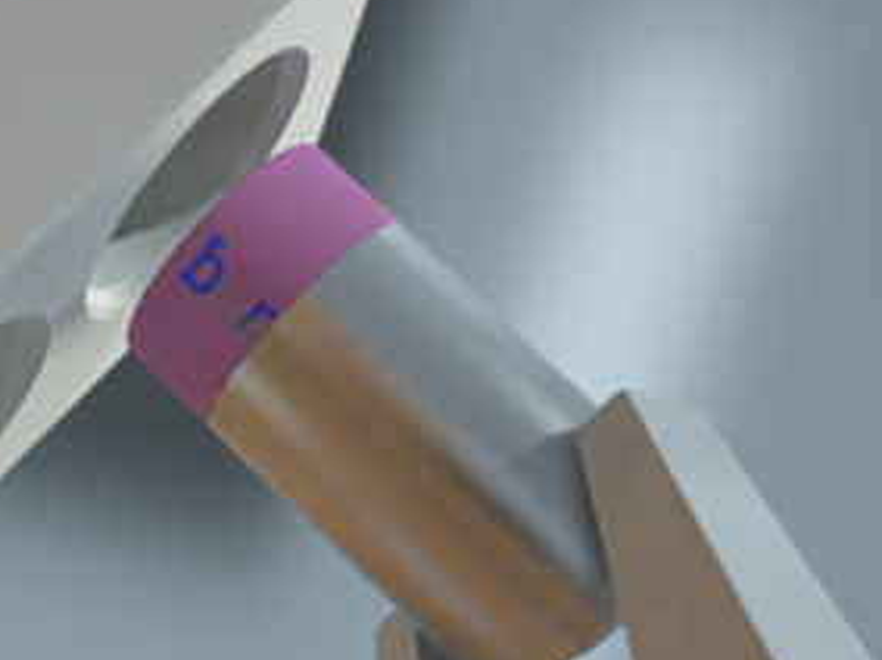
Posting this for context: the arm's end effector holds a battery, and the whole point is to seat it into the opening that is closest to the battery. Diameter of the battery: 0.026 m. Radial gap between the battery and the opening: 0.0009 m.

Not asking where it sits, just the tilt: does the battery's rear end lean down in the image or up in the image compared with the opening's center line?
down
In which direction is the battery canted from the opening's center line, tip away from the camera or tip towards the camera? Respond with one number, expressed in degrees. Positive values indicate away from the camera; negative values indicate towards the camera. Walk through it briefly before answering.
If it were straight, the battery would be seen about 77° from end-on
It's seen about 76° from end-on
Its rear end leans 77 - 76 = 1° towards the camera, so its tip points away from the camera
So: 1
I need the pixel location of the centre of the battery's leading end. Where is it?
[219, 248]
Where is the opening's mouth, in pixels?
[198, 189]
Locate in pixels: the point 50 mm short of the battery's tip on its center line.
[605, 613]
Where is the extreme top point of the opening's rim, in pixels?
[294, 70]
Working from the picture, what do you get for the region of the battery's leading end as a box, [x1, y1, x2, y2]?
[124, 140, 314, 347]
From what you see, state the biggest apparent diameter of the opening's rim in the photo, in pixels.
298 px
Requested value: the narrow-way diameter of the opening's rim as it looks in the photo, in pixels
74 px
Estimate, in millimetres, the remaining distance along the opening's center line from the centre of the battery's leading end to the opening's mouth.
5.0 mm
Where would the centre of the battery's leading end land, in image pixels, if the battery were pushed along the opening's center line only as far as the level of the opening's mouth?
[180, 215]
